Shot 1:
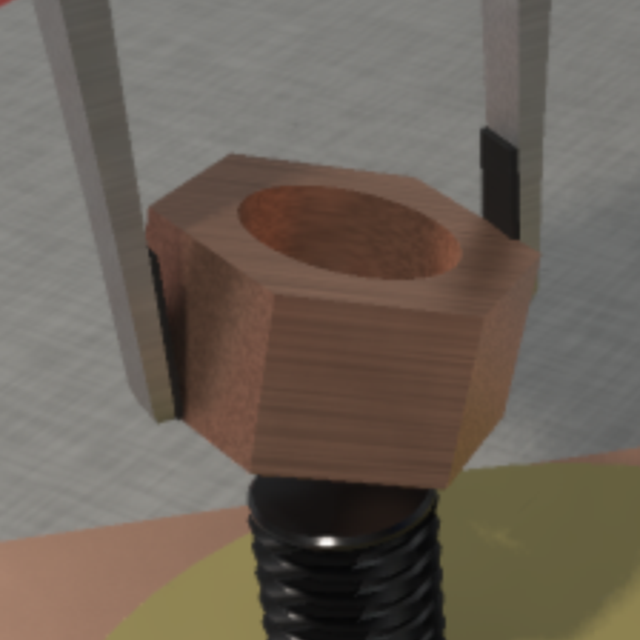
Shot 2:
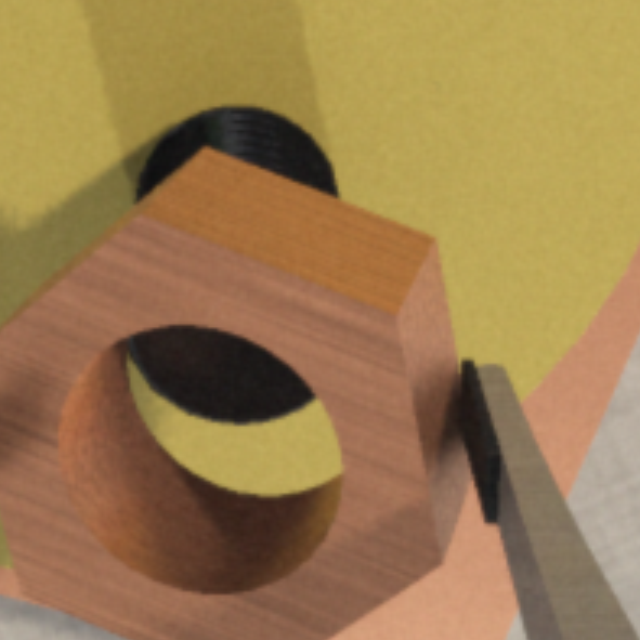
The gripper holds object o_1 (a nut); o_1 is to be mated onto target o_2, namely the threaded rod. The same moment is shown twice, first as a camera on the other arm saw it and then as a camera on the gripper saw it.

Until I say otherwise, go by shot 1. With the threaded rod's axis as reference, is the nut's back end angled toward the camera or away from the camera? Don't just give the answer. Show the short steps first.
If it were straight, the nut would be seen about 59° from end-on
It's seen about 65° from end-on
Its back end leans 65 - 59 = 6° away from the camera, so its leading end points toward the camera
So: Away
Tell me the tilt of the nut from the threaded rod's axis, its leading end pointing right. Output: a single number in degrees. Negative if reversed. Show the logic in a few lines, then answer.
Leading end at [322, 401]
20 mm back along its center line: [350, 234]
If it were straight, that would be at [305, 239]
The difference has a component of 44.6 px right
At about 9.11 px/mm, that's 44.6 / 9.11 = 4.9 mm
Its back end leans asin(4.9 / 20) = 14° that way, so its leading end points left
So: -14
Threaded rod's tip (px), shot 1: [340, 486]
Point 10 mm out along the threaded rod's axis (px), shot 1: [333, 413]
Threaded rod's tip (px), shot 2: [241, 322]
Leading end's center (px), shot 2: [255, 373]
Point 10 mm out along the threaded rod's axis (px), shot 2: [242, 362]
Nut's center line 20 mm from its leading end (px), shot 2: [198, 461]
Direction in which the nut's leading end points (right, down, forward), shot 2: [0.27, -0.38, 0.88]
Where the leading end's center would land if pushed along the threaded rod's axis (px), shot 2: [252, 325]
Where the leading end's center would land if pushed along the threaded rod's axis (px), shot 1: [331, 487]
